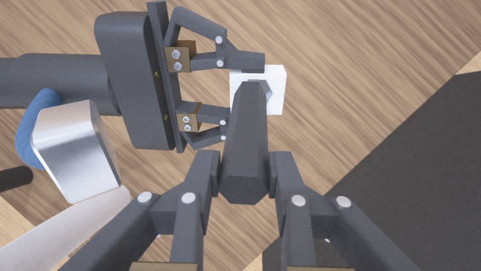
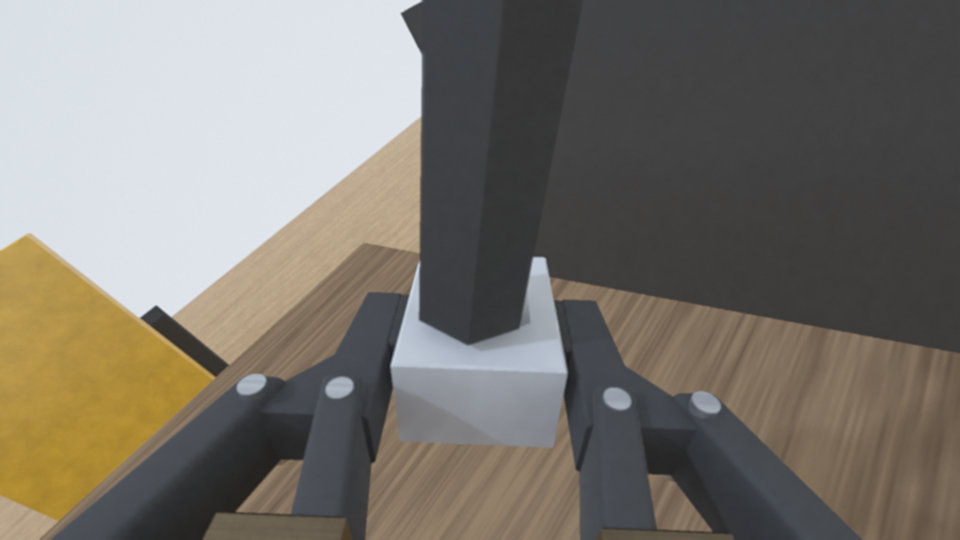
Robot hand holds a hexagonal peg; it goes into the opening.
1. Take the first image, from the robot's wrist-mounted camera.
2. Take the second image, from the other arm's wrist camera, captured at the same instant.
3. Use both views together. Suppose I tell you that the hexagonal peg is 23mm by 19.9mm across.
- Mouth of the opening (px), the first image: (256, 94)
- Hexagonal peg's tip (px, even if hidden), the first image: (250, 94)
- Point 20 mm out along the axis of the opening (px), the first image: (257, 107)
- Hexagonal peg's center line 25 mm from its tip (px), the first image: (248, 112)
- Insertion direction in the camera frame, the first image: [0.03, -0.57, 0.82]
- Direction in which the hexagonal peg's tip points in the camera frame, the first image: [0.07, -0.62, 0.78]
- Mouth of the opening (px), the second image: (476, 302)
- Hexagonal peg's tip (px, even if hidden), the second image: (470, 307)
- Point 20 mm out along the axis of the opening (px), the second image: (478, 219)
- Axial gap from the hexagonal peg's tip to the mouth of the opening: 2.2 mm
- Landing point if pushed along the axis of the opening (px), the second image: (470, 315)
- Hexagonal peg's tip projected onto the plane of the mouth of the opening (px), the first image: (250, 92)

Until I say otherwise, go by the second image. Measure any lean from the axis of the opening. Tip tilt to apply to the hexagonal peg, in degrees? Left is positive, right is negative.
-4°

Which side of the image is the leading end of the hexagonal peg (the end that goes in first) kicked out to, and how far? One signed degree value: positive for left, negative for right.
4°

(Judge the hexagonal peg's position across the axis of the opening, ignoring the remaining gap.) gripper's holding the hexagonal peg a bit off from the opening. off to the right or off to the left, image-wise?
to the left

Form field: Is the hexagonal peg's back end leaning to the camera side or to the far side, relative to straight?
The back end leans 3° to the camera side.

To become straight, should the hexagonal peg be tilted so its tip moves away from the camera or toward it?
It should be tilted so its tip moves toward the camera.

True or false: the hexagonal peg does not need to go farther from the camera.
False

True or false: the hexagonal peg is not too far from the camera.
True
